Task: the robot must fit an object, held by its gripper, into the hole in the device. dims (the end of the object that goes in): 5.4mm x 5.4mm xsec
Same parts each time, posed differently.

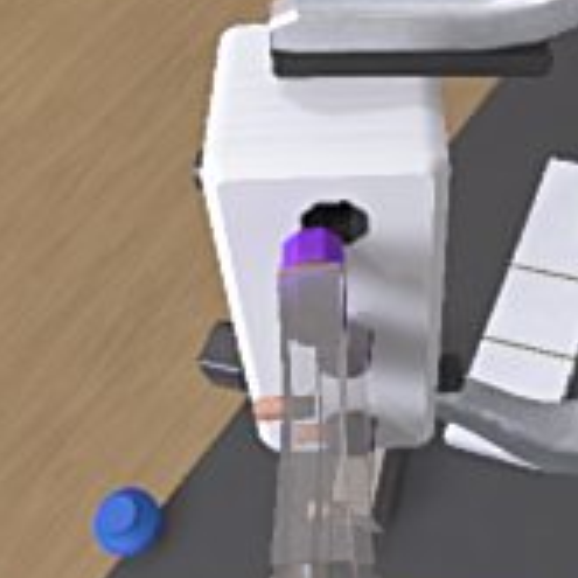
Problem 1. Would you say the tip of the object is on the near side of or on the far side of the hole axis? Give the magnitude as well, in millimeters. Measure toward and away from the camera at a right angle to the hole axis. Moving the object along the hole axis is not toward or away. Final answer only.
3.0 mm to the far side
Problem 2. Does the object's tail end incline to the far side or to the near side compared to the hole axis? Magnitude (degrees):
2° to the near side
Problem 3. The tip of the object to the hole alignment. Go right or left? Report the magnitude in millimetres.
1.8 mm right
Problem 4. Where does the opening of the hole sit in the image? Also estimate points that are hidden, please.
[334, 224]
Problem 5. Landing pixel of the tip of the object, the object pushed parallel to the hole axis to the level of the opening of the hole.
[313, 246]

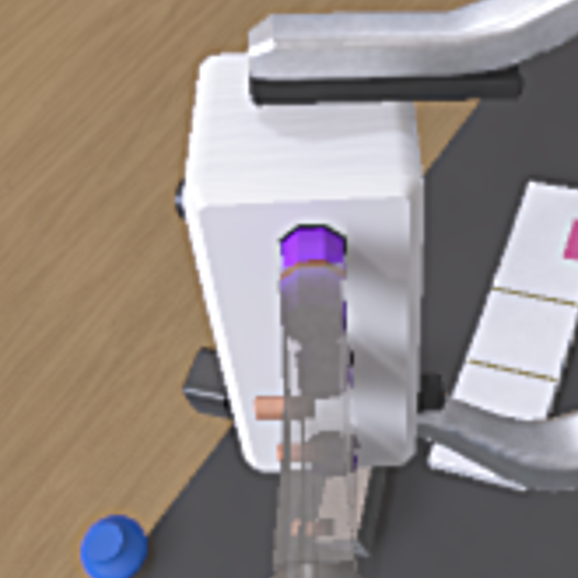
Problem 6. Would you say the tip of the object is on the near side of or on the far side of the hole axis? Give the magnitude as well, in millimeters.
0.0 mm
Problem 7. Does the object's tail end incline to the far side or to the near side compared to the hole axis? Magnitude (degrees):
0°
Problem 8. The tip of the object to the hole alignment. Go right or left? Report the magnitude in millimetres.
0.0 mm
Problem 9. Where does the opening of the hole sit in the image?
[313, 247]
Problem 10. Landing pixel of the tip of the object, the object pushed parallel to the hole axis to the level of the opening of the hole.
[313, 247]

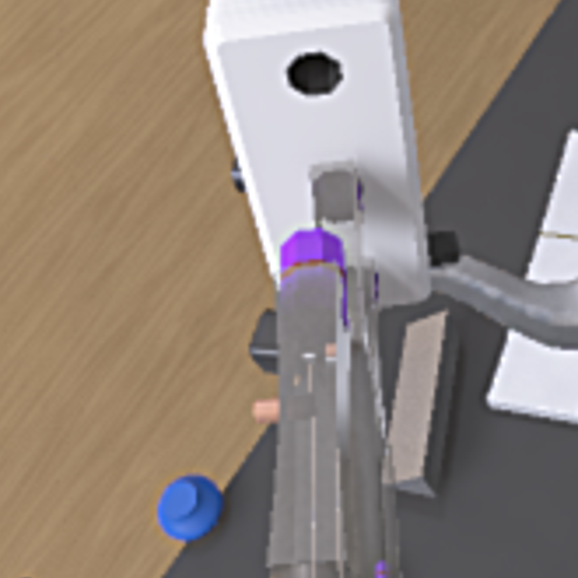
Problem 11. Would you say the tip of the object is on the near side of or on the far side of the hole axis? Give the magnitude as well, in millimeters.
0.0 mm
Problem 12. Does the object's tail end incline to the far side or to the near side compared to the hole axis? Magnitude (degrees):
0°
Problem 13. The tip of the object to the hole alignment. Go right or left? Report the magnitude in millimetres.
0.2 mm right
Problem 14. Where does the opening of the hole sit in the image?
[314, 74]
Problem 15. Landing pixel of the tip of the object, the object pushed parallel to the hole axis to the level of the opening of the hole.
[312, 74]

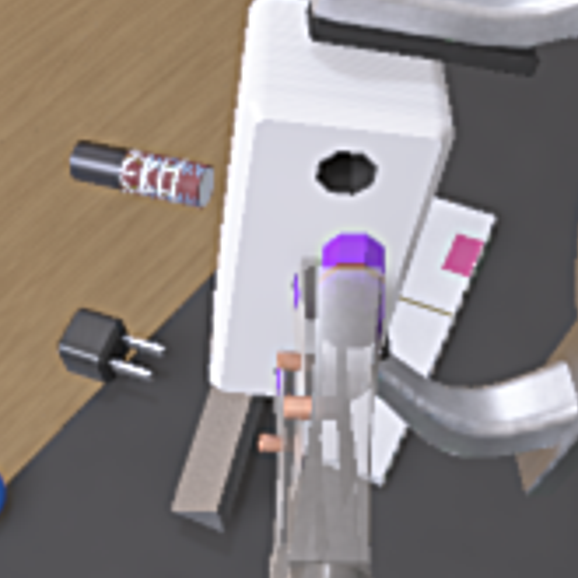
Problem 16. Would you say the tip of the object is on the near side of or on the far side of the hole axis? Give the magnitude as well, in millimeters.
2.1 mm to the near side
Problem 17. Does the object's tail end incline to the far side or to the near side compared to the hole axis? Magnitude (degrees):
1° to the near side
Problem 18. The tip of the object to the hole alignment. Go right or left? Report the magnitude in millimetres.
0.5 mm left
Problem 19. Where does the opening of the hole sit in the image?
[346, 173]
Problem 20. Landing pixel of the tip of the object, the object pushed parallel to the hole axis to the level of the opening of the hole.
[350, 157]

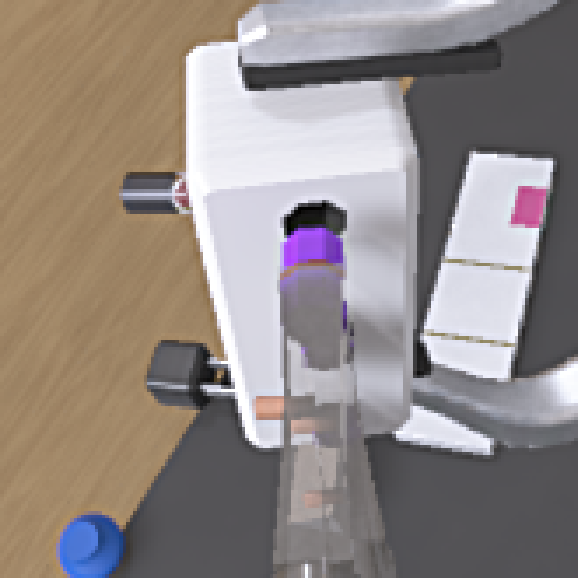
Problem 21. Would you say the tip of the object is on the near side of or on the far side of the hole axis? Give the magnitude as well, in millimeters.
1.1 mm to the near side
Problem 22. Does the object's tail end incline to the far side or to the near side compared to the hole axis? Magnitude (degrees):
1° to the near side
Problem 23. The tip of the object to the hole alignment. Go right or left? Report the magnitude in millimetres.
0.4 mm right
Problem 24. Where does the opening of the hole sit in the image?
[314, 223]
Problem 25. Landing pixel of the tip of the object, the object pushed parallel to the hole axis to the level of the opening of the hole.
[309, 216]

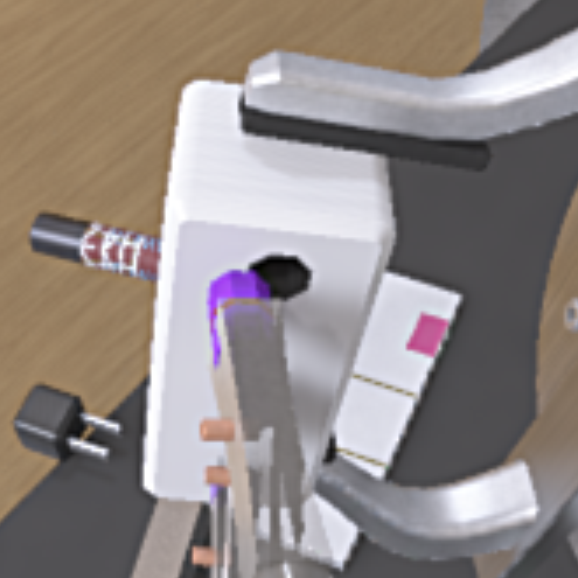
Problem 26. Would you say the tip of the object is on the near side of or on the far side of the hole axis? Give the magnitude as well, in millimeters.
1.4 mm to the far side
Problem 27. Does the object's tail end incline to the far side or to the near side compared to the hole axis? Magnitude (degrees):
4° to the near side
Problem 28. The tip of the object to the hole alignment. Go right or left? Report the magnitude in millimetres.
3.8 mm right
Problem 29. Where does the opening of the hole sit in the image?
[278, 277]
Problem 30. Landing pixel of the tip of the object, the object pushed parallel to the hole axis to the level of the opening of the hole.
[237, 286]
